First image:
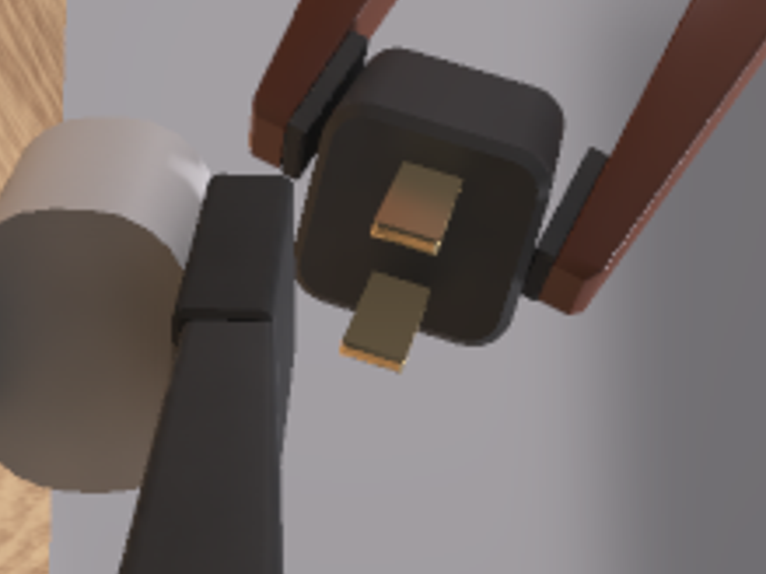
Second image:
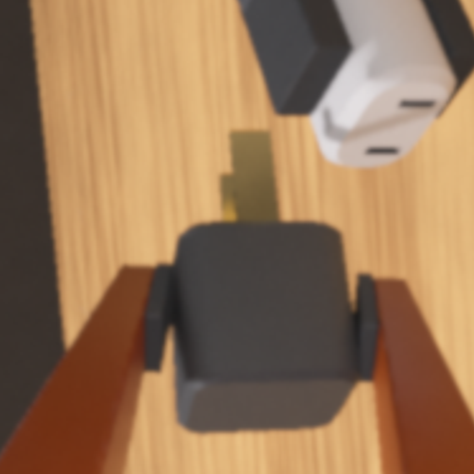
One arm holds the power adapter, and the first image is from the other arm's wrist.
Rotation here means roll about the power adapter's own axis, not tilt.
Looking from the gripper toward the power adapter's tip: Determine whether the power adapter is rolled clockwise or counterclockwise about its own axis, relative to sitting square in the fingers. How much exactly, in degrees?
7.5° clockwise
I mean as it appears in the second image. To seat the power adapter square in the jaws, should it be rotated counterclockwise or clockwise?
Counterclockwise
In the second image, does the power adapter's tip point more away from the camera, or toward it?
Away
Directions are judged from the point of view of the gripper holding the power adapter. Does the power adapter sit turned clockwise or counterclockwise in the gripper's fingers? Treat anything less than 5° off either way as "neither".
Clockwise
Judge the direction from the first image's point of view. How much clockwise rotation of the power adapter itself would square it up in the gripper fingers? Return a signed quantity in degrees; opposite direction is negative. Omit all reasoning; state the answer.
+7.5
